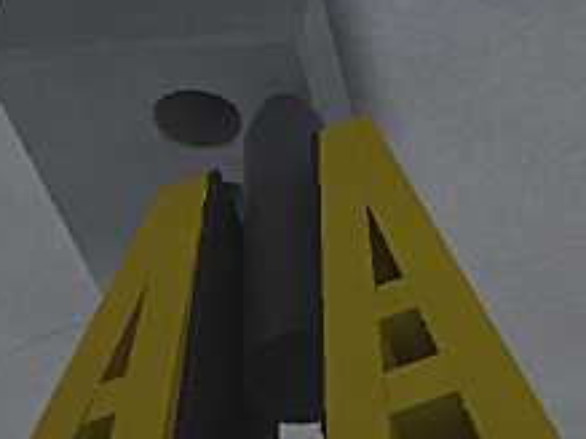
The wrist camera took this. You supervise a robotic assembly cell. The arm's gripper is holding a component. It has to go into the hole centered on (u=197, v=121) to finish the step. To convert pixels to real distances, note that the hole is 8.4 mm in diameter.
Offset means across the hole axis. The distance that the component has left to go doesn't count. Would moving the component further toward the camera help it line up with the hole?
No
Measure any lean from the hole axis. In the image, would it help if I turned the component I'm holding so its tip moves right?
Yes
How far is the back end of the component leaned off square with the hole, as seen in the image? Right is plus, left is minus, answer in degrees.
5°
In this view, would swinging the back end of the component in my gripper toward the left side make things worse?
No
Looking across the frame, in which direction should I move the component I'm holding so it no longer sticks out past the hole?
To the left.
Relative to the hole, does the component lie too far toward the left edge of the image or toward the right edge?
It lies too far toward the right edge.
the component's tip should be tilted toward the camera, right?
yes
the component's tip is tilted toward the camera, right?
no
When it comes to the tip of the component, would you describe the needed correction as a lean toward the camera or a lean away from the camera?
Toward
